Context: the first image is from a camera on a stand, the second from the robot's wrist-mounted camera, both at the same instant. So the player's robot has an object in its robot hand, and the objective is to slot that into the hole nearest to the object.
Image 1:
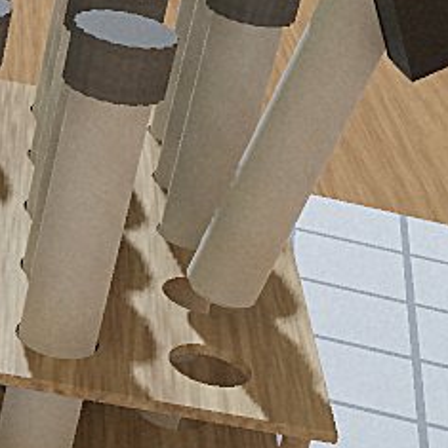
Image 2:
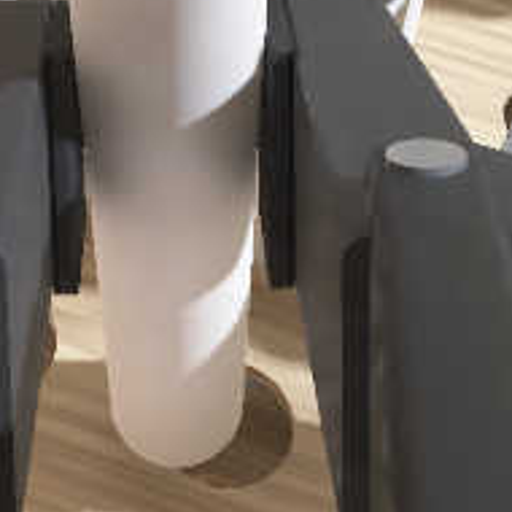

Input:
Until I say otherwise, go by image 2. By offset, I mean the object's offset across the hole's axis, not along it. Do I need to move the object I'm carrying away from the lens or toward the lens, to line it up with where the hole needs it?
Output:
I need to move it away from the lens.
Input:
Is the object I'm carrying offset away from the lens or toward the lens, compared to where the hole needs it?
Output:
It's offset toward the lens.
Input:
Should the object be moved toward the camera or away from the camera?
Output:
away from the camera
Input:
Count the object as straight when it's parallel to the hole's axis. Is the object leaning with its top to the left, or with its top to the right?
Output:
Top to the left
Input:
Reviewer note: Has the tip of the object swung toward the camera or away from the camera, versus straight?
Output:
The tip has swung 10° away from the camera.
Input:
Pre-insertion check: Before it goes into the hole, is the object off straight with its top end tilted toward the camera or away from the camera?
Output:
Its top end is tilted 10° toward the camera.
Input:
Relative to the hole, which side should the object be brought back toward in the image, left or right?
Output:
Right
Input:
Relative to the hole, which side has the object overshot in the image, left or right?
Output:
Left
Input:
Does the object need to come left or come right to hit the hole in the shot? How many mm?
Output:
Right, 5.5 mm
